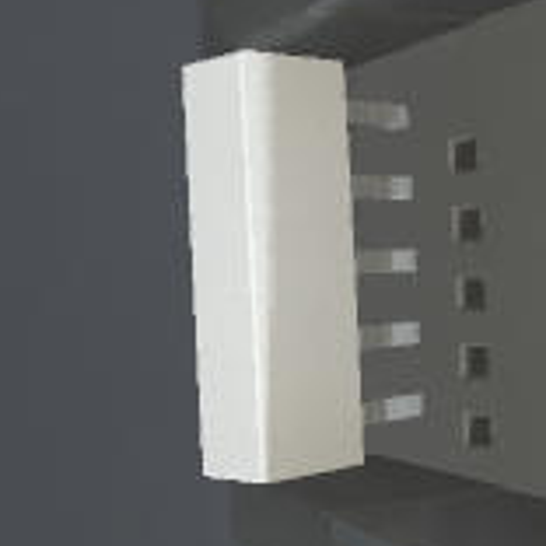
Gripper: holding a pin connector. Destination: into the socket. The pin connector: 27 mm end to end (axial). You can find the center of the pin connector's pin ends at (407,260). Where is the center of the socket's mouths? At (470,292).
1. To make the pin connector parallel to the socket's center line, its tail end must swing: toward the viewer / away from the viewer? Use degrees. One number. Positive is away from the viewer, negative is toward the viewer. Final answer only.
+3
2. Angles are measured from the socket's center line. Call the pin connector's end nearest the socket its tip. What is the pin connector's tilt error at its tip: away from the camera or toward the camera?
The tip is off by 3° away from the camera.
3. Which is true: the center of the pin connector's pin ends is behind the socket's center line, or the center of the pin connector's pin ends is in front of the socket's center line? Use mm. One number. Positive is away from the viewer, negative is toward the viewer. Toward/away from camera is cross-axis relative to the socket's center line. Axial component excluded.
+1.4
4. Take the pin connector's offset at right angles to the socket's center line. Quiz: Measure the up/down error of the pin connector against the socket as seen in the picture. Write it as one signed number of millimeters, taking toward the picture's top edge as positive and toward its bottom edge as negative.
+4.2 mm
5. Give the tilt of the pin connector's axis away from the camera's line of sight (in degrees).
41 deg
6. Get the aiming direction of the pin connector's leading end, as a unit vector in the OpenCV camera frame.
[0.75, -0.05, 0.66]
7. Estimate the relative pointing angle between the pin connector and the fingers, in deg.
69 deg
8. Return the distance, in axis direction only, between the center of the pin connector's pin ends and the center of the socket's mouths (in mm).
8.9 mm
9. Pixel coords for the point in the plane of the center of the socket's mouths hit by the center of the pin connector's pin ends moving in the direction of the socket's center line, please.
(459,257)
